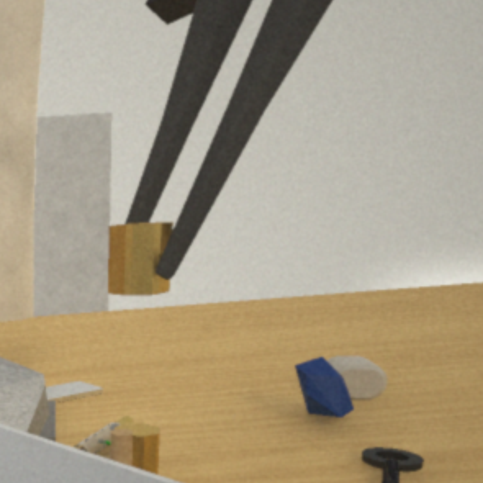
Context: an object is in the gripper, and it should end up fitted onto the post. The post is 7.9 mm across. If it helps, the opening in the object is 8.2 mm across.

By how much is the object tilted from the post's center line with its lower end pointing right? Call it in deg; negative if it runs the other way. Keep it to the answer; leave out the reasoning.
-1

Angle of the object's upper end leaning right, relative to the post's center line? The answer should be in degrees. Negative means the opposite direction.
1

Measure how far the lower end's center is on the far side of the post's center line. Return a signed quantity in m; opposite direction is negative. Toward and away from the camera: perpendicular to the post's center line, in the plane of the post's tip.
0.0022

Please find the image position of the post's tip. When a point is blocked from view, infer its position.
[121, 432]

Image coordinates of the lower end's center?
[137, 292]

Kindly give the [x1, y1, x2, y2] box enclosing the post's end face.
[110, 428, 132, 435]

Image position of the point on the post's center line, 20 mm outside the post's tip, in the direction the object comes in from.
[122, 379]

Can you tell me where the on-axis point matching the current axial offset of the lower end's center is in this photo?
[124, 293]

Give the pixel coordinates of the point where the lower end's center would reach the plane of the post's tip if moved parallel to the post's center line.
[133, 430]
